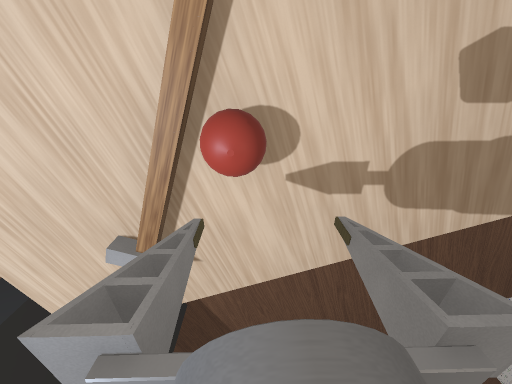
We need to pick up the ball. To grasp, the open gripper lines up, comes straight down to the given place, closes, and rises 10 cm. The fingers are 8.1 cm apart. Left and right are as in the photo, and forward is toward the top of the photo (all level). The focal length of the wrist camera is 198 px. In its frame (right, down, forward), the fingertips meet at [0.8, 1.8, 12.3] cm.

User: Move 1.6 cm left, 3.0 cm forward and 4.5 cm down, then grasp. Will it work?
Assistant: Yes
